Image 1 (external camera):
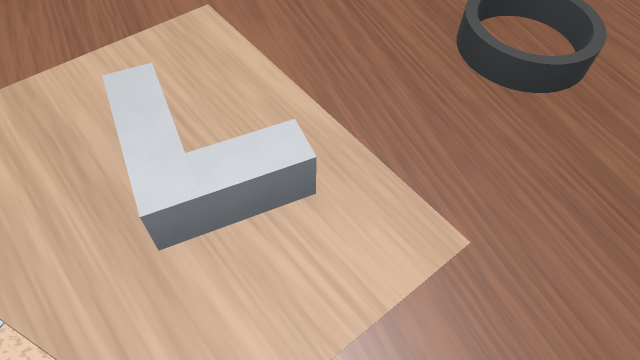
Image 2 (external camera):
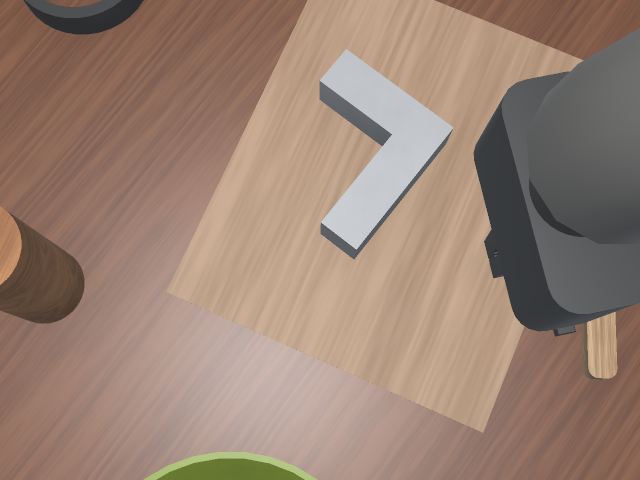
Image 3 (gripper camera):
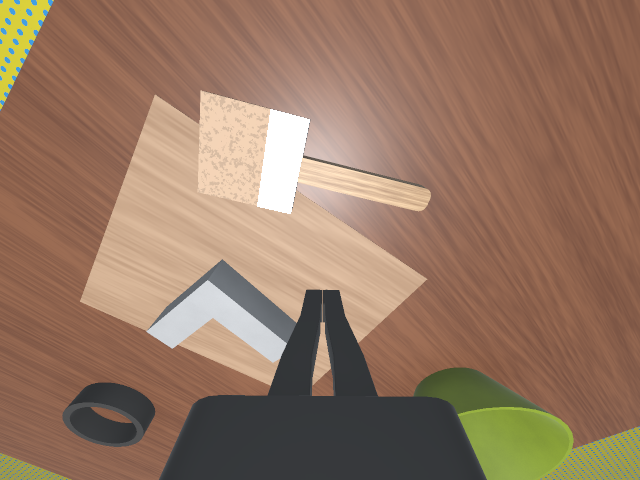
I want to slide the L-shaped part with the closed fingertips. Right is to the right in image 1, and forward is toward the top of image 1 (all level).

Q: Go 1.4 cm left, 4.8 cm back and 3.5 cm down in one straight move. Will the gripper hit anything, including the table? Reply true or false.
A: false
